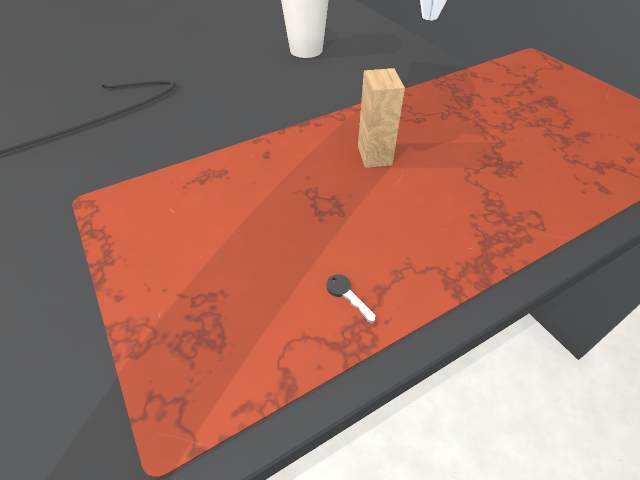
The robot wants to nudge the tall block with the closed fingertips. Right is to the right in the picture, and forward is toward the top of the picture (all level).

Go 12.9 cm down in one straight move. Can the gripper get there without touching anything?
Yes
